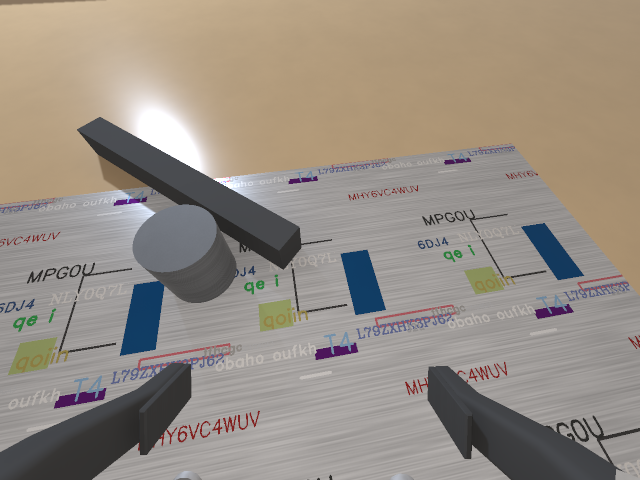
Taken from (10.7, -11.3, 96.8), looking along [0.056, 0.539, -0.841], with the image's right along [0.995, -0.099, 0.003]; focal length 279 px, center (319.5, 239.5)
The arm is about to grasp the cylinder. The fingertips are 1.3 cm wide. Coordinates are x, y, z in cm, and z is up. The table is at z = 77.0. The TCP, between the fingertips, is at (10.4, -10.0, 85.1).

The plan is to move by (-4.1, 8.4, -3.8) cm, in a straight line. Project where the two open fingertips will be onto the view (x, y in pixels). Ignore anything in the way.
(168, 250) and (306, 251)

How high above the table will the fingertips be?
4.3 cm

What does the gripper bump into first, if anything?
The cylinder

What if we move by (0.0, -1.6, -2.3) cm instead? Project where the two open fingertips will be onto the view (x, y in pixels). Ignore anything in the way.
(207, 430) and (421, 433)

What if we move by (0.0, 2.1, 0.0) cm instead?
(199, 323) and (411, 326)

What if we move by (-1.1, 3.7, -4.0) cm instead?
(208, 318) and (364, 320)
